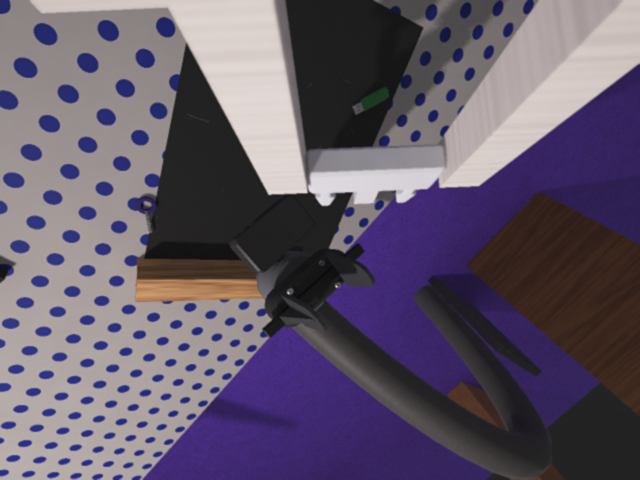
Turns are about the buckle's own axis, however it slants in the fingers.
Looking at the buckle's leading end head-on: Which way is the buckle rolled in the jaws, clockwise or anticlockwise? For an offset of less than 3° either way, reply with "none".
none
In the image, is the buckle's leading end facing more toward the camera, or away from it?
Away
